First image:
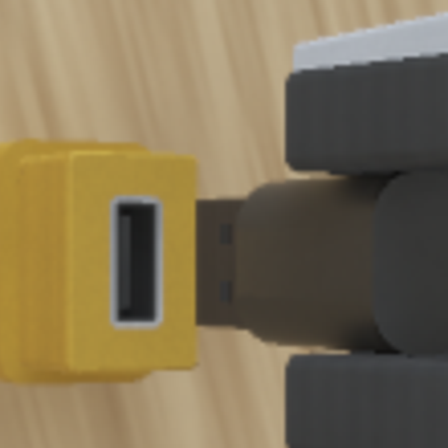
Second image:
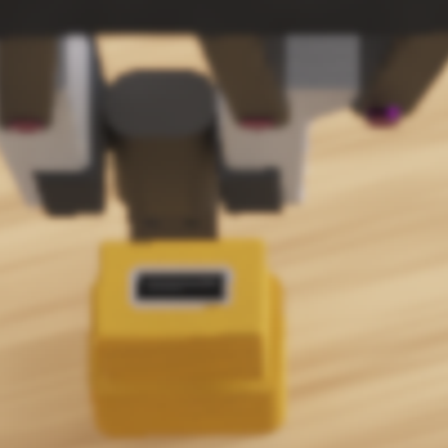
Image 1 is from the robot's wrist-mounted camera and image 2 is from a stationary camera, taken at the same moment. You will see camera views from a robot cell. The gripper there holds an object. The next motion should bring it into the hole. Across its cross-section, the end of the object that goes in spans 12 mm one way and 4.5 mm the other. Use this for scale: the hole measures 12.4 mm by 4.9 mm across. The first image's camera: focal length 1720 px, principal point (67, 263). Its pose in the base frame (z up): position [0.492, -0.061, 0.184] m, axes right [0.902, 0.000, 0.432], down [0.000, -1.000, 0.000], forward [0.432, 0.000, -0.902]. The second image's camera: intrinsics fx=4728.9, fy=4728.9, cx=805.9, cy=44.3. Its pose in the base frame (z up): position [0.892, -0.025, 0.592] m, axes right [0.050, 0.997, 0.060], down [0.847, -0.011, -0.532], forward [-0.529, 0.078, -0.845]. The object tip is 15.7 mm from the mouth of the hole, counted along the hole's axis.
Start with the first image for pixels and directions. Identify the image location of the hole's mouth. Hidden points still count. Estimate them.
(136, 262)
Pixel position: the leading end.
(213, 263)
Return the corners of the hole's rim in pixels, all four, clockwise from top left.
(115, 202), (156, 202), (156, 321), (115, 322)
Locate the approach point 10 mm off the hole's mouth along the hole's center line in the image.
(183, 262)
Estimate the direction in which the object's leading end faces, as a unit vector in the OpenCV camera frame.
[-0.43, 0.00, 0.90]
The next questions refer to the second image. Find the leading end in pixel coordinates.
(174, 228)
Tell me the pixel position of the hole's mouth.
(181, 286)
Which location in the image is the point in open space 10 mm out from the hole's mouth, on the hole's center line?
(177, 250)
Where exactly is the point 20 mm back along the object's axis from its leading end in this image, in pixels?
(166, 152)
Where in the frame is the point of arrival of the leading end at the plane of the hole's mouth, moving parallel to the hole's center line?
(180, 286)
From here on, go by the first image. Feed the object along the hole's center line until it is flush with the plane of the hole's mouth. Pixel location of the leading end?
(136, 263)
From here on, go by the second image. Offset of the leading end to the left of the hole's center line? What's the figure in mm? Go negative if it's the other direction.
+0.1
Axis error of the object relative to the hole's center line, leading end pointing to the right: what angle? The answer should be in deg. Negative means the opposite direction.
0.0
